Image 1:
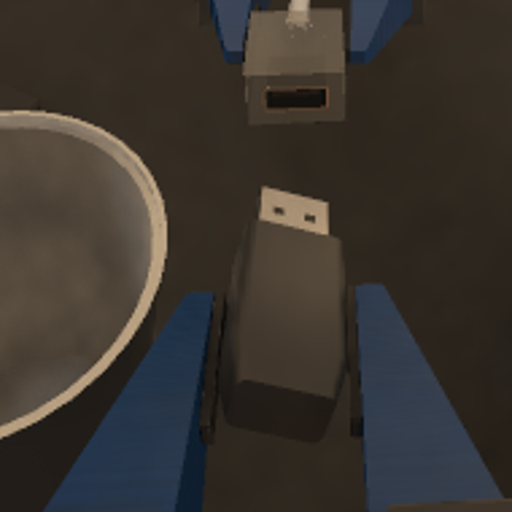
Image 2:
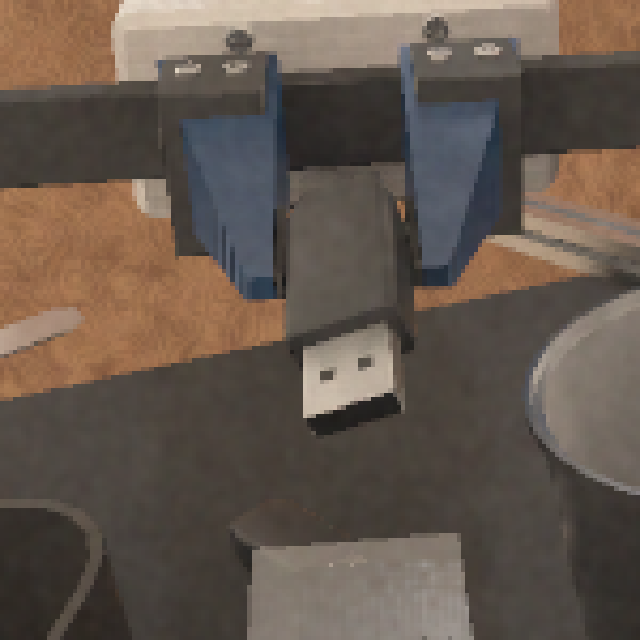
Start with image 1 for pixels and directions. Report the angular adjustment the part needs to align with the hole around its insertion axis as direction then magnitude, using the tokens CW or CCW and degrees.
CCW 19
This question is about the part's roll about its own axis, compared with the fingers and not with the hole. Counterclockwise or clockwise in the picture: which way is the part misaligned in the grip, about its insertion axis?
clockwise
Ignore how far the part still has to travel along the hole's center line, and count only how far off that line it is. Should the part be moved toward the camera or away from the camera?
toward the camera
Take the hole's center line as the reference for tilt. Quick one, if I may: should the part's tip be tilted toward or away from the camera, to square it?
Toward
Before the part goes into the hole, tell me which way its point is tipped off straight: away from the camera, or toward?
Away
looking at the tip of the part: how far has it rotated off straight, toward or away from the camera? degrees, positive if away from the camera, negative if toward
+8°
